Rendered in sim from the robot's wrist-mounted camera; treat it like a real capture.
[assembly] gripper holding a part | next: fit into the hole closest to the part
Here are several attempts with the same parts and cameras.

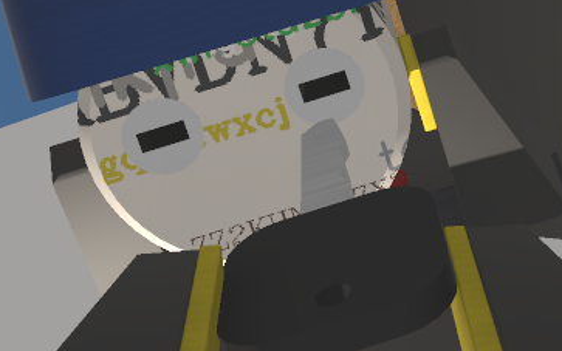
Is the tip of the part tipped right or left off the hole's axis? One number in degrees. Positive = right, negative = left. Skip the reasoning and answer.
0
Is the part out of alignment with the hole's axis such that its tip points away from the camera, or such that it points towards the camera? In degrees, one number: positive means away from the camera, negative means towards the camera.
0
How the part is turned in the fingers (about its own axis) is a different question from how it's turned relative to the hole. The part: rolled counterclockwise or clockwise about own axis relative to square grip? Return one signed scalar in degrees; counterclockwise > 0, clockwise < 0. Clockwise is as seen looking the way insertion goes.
14
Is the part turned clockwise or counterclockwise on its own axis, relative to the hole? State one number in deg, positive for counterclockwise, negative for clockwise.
0
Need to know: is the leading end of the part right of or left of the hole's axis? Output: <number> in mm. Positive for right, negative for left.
0.2
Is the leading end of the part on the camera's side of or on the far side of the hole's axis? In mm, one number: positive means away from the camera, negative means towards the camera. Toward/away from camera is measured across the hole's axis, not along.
0.1
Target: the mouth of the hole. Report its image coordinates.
(324, 86)
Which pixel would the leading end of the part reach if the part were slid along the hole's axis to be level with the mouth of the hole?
(325, 87)

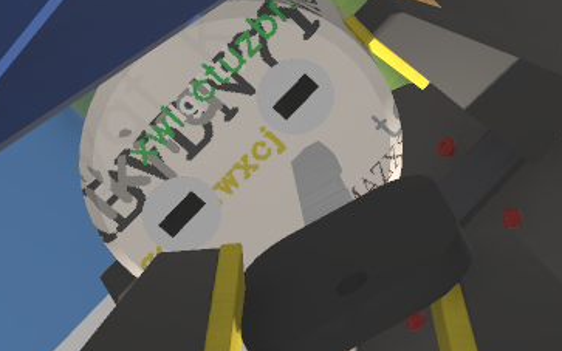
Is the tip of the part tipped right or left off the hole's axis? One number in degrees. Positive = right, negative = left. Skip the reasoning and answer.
-1
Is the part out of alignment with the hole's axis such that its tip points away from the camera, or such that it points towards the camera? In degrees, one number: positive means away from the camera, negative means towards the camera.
1
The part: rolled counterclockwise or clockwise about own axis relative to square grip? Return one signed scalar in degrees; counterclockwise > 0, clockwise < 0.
23
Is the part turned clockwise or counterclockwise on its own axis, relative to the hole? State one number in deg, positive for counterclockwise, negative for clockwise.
-19
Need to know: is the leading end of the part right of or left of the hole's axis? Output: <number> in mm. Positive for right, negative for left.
1.0
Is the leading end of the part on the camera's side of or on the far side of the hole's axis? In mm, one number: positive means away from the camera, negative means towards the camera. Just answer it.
1.8
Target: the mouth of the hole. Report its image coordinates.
(295, 96)
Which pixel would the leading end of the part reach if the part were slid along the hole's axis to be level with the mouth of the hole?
(303, 105)
